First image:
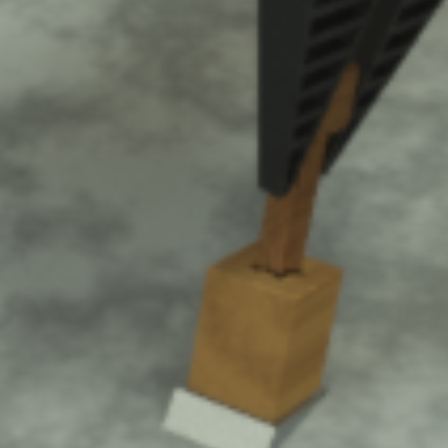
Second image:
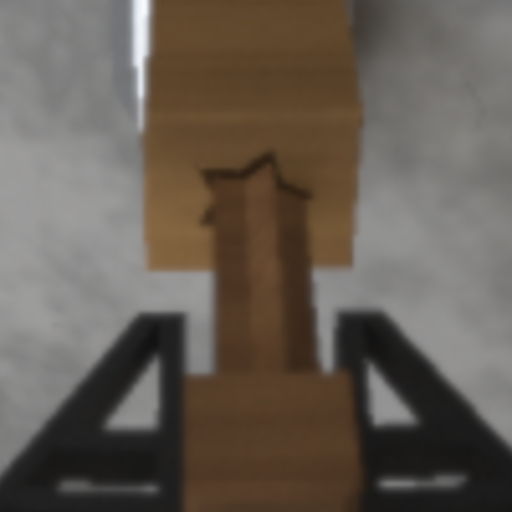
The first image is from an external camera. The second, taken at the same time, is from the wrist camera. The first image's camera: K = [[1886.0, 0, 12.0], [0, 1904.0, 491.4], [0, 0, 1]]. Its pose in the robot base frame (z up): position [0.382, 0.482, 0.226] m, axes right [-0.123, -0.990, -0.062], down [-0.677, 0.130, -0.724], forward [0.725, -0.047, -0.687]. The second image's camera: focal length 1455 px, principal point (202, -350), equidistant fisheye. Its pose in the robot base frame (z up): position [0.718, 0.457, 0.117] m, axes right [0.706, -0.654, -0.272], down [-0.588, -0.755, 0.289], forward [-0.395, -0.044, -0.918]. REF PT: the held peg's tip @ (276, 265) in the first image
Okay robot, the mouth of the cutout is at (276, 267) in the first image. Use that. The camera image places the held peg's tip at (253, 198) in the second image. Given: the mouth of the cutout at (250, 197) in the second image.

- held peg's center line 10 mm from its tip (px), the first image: (286, 213)
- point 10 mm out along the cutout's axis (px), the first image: (286, 214)
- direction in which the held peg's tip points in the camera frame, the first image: [-0.11, 0.85, 0.51]
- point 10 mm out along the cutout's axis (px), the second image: (254, 274)
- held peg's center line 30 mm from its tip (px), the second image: (266, 462)
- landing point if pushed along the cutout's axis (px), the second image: (253, 196)
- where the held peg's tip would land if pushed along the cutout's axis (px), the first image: (276, 266)
